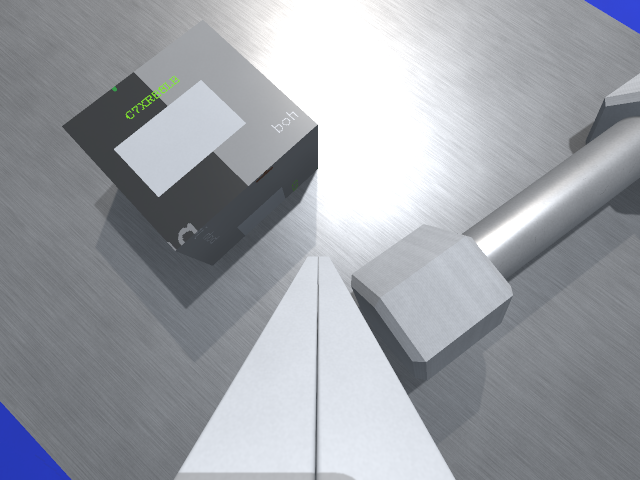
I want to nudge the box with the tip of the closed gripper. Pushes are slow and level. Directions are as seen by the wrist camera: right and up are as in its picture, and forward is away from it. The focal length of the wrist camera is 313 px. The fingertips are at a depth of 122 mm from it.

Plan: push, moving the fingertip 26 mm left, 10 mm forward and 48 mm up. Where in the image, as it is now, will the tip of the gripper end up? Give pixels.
(257, 154)

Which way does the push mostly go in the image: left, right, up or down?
up

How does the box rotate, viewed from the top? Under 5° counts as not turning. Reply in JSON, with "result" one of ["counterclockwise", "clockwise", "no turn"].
{"result": "counterclockwise"}
